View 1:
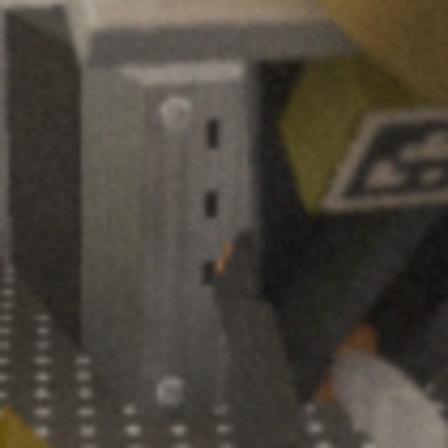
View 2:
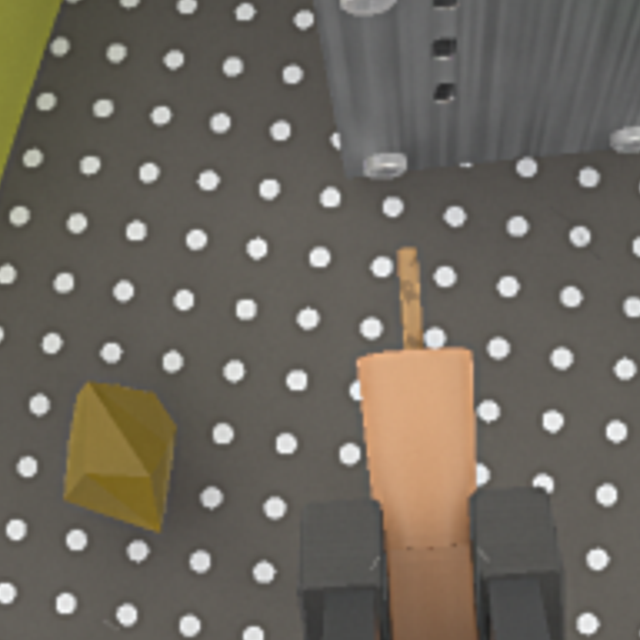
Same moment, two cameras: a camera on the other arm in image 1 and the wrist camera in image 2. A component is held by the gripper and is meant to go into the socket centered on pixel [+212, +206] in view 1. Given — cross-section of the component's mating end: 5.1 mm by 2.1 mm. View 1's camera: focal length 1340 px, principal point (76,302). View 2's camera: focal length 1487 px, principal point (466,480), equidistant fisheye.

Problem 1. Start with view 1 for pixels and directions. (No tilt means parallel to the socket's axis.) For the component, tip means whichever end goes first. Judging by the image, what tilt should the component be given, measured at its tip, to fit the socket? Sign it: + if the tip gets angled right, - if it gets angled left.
-3°

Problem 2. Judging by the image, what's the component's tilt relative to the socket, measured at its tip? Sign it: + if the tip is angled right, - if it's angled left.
3°

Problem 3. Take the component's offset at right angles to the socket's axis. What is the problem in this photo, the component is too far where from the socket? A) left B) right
A

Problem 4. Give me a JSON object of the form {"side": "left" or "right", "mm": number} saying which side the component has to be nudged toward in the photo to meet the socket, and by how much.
{"side": "right", "mm": 7}

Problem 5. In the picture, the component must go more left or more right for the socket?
More right

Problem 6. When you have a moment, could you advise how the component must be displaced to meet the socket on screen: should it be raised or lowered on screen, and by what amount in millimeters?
Raised, 2 mm

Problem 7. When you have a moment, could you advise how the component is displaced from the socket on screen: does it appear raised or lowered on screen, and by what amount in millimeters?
Lowered, 2 mm

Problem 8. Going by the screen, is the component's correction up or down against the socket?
The correction is up on the screen.
